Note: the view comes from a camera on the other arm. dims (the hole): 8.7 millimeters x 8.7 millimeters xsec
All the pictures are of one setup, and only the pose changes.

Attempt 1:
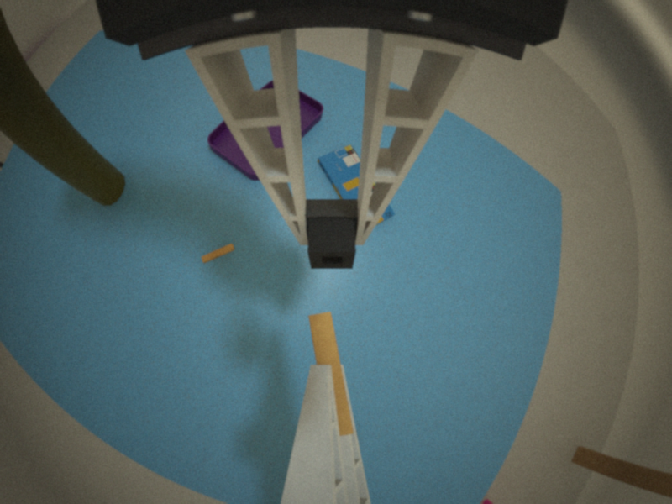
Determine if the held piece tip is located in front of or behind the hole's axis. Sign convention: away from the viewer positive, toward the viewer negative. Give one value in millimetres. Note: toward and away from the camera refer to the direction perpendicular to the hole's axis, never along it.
-0.3
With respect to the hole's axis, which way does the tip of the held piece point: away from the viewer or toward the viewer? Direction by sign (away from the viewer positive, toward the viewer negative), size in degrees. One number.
0
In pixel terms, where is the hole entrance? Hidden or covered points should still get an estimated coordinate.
[331, 261]
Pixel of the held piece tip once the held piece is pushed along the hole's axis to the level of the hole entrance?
[321, 260]

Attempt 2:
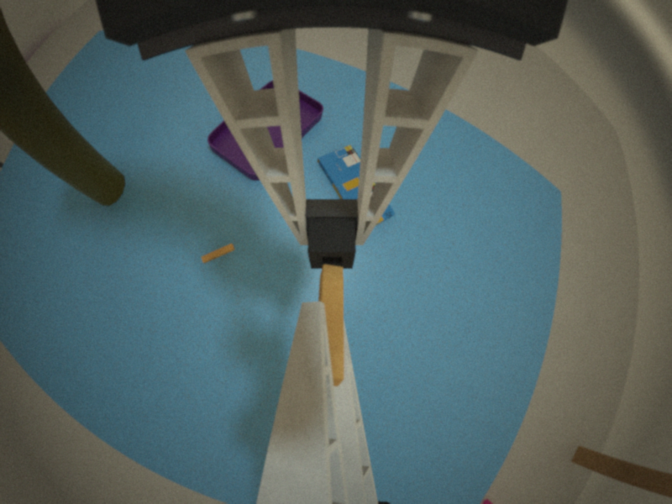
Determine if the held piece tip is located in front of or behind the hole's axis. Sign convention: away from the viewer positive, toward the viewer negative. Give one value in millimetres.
2.4
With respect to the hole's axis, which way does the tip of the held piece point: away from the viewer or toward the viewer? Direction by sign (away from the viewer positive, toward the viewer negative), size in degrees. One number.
22
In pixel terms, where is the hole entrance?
[331, 261]
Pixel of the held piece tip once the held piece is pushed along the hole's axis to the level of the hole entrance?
[331, 263]

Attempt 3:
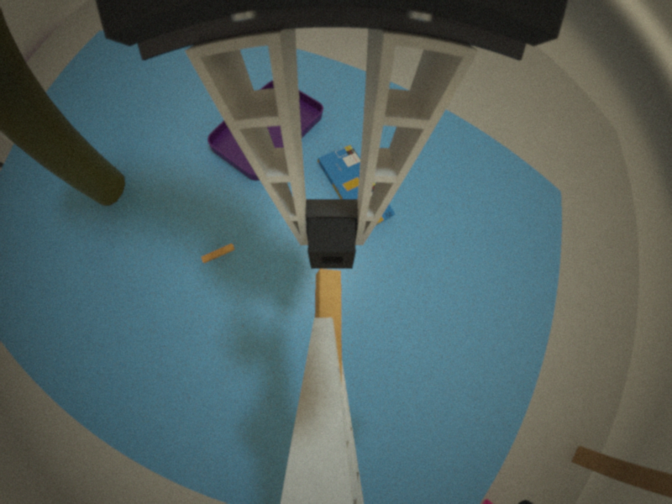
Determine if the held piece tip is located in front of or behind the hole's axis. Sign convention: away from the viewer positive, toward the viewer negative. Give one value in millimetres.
-4.3
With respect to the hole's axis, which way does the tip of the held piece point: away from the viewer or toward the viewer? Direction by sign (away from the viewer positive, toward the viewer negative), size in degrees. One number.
-2
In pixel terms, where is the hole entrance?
[331, 261]
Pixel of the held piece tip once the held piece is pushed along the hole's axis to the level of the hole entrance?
[328, 257]

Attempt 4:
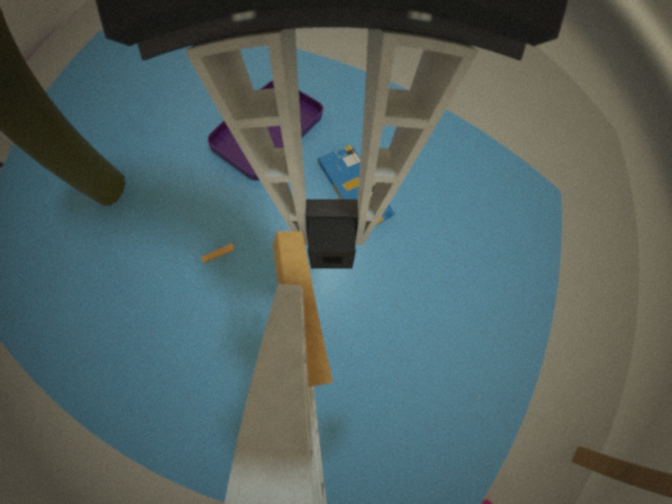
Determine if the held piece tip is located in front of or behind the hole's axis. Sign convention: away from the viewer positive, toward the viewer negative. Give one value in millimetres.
-24.0
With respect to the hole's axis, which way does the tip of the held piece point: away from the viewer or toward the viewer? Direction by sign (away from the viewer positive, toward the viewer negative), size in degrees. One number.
5
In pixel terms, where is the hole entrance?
[331, 261]
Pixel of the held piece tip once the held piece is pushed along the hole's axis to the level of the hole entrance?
[287, 232]

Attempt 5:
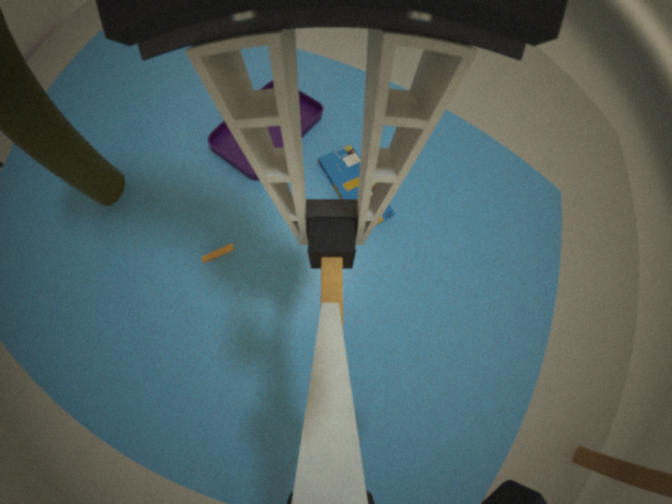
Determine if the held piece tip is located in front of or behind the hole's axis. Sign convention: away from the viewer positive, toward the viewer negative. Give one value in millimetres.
0.0
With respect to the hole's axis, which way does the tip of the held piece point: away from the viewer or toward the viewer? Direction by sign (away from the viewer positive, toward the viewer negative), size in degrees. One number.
0
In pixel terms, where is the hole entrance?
[331, 261]
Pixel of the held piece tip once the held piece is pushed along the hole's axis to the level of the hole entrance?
[331, 261]

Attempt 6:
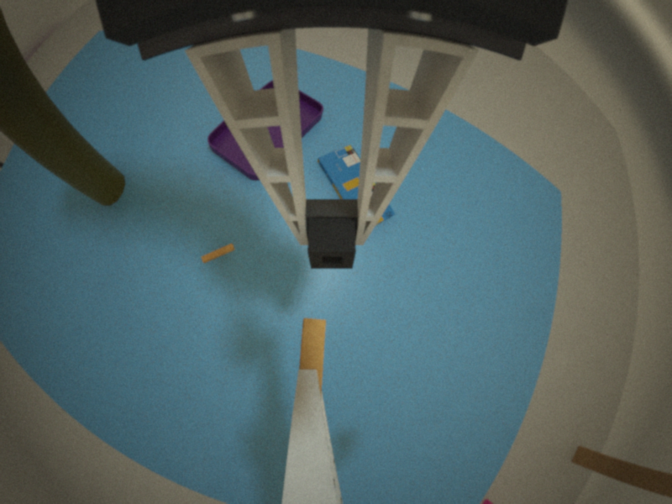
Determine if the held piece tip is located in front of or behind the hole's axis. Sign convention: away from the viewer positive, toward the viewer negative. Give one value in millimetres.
1.3
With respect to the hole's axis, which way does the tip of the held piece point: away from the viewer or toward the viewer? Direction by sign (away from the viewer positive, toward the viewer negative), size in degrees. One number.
-1
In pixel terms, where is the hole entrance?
[331, 261]
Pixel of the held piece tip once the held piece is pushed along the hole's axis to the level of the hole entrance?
[315, 262]
